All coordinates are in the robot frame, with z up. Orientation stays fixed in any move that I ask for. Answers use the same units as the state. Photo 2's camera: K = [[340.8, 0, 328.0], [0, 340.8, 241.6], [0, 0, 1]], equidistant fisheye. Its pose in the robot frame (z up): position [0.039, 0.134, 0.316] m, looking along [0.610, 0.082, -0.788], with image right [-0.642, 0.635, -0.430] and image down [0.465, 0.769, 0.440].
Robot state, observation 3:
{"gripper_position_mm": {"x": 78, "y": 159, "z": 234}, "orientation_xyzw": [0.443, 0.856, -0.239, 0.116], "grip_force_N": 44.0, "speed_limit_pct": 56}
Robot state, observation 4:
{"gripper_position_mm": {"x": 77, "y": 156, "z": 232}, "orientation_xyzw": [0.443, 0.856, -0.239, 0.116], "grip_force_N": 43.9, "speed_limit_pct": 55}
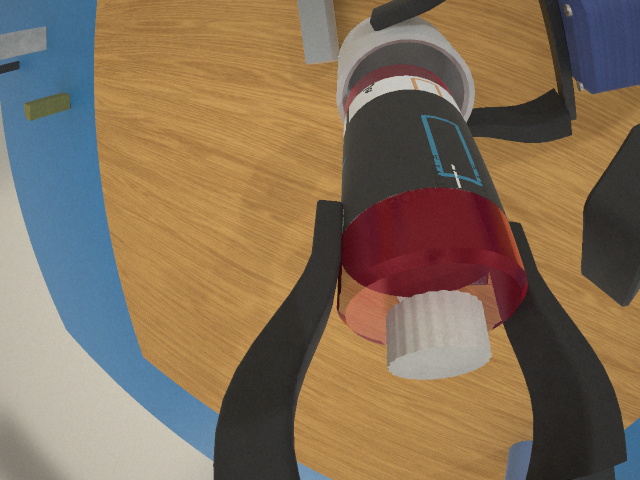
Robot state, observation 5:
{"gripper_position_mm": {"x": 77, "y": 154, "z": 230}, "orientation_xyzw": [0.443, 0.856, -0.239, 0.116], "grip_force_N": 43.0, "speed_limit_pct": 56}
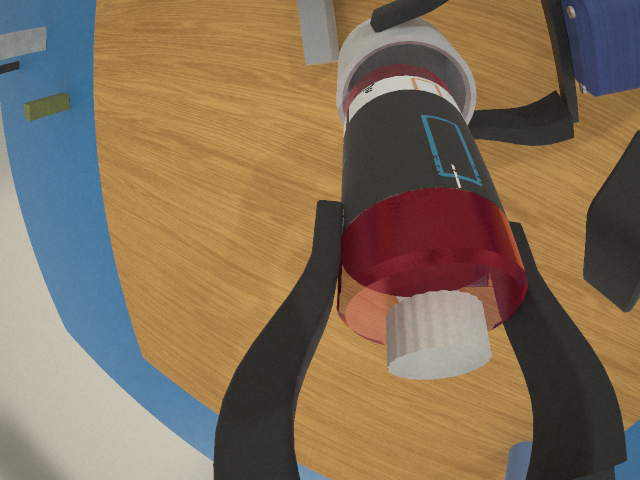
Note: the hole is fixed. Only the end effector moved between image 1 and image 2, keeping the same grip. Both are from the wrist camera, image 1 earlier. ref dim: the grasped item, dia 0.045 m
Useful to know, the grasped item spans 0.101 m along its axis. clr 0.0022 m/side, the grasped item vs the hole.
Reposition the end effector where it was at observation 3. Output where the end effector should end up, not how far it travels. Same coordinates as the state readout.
{"x": 78, "y": 159, "z": 234}

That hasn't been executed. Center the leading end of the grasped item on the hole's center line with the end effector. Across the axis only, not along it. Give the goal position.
{"x": 71, "y": 153, "z": 230}
